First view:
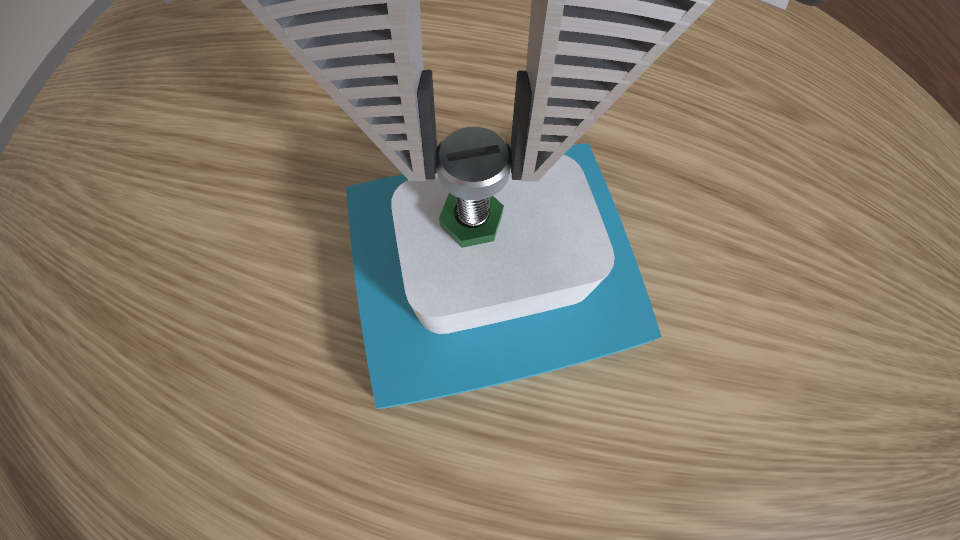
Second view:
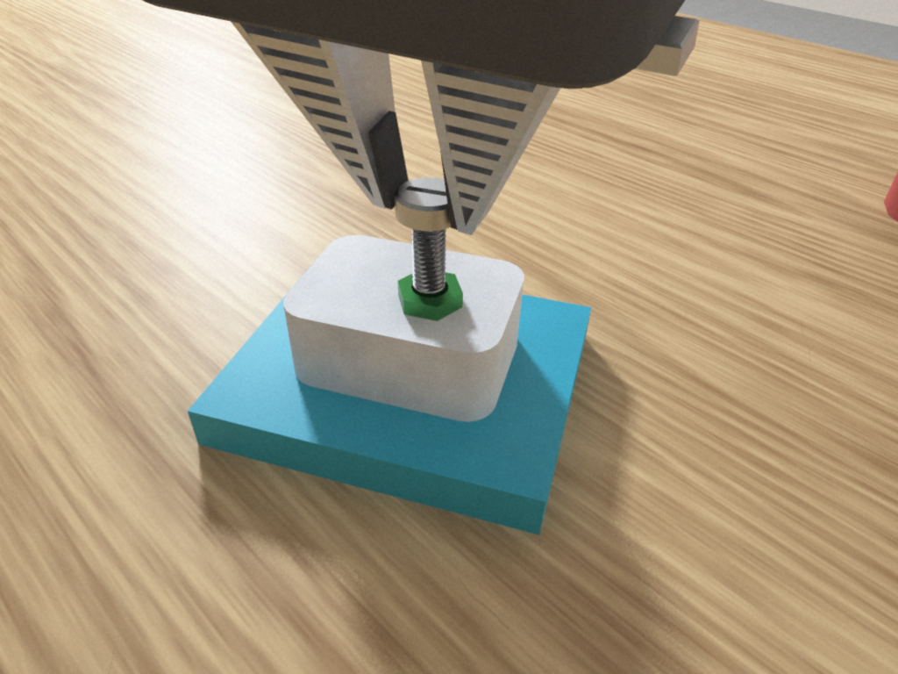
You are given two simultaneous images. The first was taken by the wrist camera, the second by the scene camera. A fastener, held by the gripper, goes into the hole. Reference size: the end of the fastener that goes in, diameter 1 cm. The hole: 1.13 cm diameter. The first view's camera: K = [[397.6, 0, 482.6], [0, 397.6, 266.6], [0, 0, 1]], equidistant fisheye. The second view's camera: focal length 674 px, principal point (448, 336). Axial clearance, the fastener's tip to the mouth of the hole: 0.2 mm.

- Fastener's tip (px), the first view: (473, 212)
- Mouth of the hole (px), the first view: (471, 211)
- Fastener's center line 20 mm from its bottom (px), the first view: (473, 178)
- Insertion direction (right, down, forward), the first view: [-0.03, 0.34, 0.94]
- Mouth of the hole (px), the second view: (430, 286)
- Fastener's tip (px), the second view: (429, 285)
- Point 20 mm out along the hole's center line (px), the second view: (430, 229)
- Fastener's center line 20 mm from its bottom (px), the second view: (429, 227)
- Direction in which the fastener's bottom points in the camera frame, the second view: [-0.02, 0.77, 0.63]
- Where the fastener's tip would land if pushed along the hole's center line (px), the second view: (429, 285)
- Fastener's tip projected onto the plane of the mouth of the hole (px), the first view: (473, 212)
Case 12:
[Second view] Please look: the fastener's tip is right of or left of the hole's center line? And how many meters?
0.0003 m left
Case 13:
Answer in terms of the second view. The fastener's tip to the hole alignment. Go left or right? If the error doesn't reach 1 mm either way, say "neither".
neither
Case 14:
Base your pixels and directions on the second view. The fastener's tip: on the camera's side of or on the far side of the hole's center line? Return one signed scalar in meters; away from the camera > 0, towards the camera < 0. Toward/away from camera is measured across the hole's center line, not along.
0.0005
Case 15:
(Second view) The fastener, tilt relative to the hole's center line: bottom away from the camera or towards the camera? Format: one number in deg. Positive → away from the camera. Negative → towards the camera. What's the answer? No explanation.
0
